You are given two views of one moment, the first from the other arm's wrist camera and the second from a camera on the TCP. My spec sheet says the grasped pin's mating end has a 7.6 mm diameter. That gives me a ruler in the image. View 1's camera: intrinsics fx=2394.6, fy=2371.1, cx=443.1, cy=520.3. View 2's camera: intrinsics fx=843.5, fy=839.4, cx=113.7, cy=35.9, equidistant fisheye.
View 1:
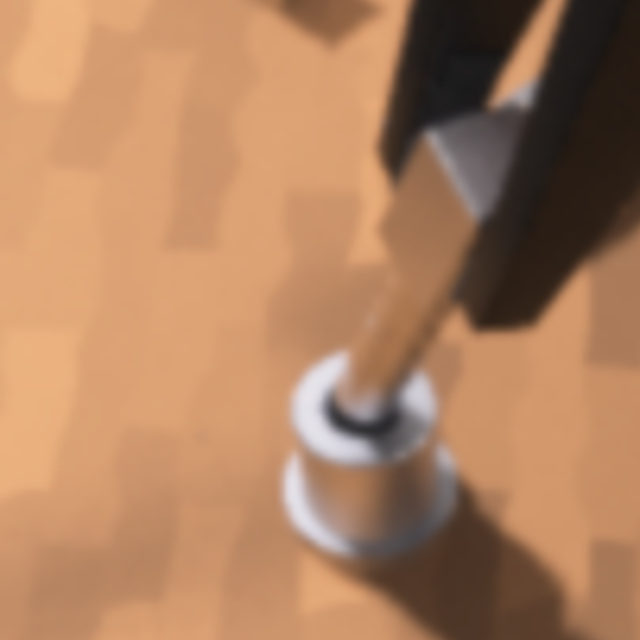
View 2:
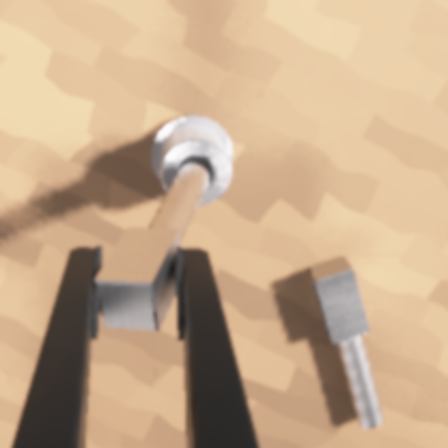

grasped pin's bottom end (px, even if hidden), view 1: (365, 393)
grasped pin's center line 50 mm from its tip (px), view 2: (132, 295)
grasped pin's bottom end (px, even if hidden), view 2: (194, 177)
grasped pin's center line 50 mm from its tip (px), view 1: (488, 178)
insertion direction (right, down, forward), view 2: [0.03, -0.11, 0.99]
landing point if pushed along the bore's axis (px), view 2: (193, 173)
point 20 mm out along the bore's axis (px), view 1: (355, 298)
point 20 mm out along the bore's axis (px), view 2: (202, 198)
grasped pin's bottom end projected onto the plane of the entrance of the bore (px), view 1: (366, 410)
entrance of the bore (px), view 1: (364, 405)
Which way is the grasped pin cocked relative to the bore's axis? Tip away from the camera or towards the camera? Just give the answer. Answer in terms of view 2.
towards
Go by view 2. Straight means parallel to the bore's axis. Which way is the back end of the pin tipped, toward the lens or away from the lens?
Away from the lens
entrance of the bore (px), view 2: (196, 173)
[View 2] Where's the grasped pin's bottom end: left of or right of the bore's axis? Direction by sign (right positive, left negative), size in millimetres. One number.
-0.7
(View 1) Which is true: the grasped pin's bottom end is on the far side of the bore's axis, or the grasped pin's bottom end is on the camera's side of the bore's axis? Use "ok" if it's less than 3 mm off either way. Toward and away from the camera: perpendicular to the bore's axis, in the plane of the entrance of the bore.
ok
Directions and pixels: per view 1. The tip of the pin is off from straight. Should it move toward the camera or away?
toward
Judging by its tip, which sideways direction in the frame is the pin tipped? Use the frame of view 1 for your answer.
Left
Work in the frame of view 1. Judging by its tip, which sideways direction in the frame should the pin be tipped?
Right
